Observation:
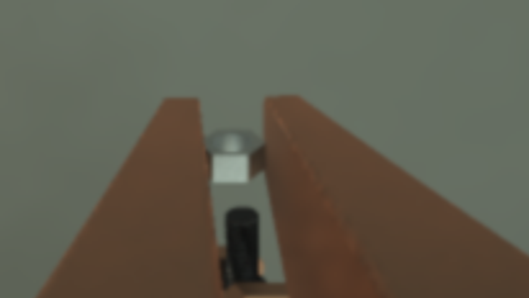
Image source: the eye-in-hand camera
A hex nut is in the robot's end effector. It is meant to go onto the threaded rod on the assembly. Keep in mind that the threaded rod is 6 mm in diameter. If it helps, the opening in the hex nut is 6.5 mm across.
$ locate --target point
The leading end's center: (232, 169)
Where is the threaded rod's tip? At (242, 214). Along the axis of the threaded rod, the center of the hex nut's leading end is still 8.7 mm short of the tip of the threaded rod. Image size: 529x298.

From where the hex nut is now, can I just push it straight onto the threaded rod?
Not yet. Move the hex nut 0.1 cm to the right and 0.1 cm toward the viewer. Then push it straight on.
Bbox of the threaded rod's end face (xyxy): [224, 205, 259, 223]
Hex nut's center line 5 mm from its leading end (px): (232, 142)
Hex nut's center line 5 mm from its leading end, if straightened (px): (232, 142)
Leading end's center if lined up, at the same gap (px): (241, 170)
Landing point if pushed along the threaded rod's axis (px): (233, 213)
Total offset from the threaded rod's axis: 0.2 cm
